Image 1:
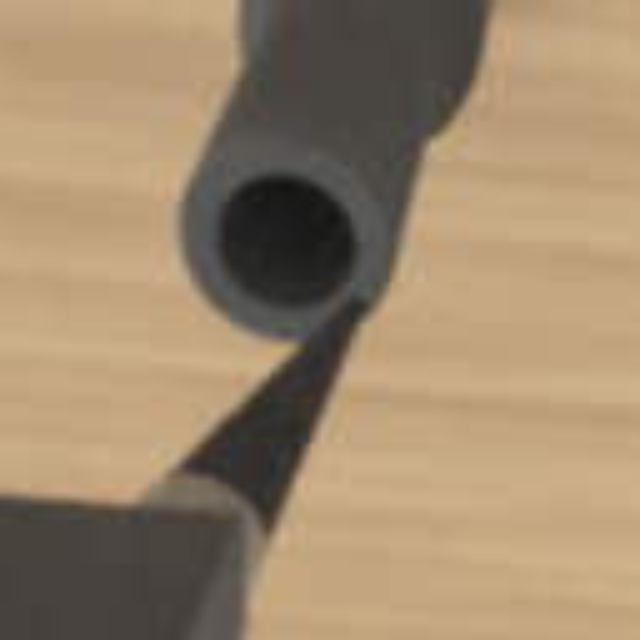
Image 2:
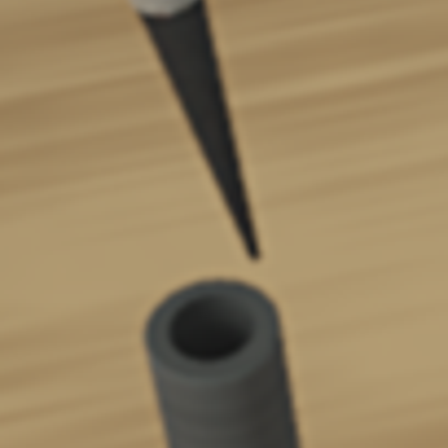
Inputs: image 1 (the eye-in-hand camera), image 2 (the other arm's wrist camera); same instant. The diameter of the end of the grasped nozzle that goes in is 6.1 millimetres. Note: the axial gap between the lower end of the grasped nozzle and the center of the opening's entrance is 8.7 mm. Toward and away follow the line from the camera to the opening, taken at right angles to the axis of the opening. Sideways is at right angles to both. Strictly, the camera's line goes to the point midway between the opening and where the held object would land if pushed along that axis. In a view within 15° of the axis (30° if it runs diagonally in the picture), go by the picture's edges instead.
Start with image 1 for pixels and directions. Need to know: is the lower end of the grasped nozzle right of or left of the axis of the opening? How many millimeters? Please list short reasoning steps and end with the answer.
Leading end at [356, 305], opening at [286, 243]
Gap along the axis ≈ 8.7 mm
Pushed straight in, it lands at [372, 248]
Its miss has a component of 83.7 px right
Scale that way ≈ 16.65 px/mm
Offset = 83.7 / 16.65 = 5.0 mm
=> right, 5.0 mm
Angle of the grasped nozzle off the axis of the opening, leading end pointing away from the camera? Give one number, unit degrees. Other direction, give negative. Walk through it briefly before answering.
Leading end at [356, 305]
20 mm back along its center line: [271, 431]
If it were straight, that would be at [312, 463]
The difference has a component of 14.4 px toward the camera
At about 17.41 px/mm, that's 14.4 / 17.41 = 0.8 mm
Its rear end leans asin(0.8 / 20) = 2° that way, so its leading end points away from the camera
=> +2
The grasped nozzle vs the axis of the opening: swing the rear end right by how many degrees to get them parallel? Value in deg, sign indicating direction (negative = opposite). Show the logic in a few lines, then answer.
Leading end at [356, 305]
20 mm back along its center line: [271, 431]
If it were straight, that would be at [312, 463]
The difference has a component of 48.9 px left
At about 19.82 px/mm, that's 48.9 / 19.82 = 2.5 mm
Its rear end leans asin(2.5 / 20) = 7° that way, so its leading end points right
=> +7
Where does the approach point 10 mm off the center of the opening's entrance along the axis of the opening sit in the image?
[262, 309]
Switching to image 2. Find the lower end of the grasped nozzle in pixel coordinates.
[255, 257]
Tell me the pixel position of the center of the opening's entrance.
[212, 327]
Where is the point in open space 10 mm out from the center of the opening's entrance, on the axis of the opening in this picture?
[199, 260]
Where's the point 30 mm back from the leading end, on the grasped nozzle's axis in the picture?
[177, 23]
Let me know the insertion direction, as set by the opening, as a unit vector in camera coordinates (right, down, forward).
[0.00, 0.69, 0.73]
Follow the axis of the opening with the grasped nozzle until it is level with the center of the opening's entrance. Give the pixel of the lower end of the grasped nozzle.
[265, 315]
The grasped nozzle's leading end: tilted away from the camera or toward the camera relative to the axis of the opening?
toward
